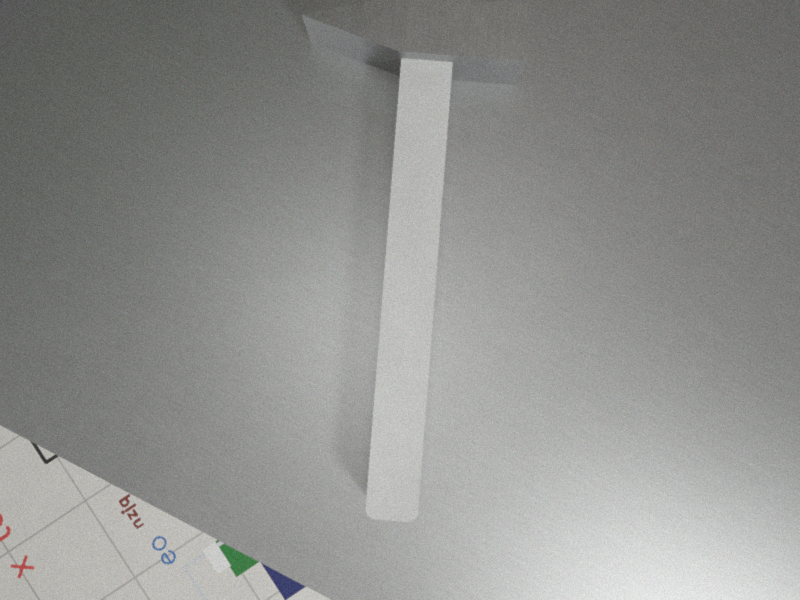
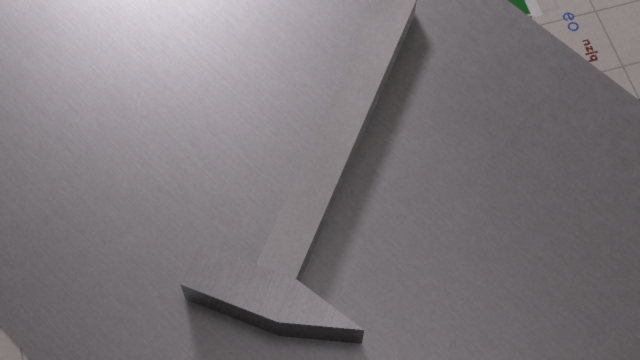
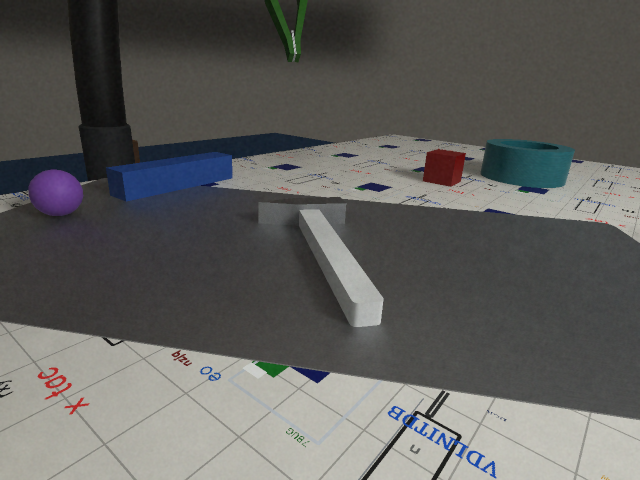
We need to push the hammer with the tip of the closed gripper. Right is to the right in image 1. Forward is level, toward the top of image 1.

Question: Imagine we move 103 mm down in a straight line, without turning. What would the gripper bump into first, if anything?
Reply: Nothing
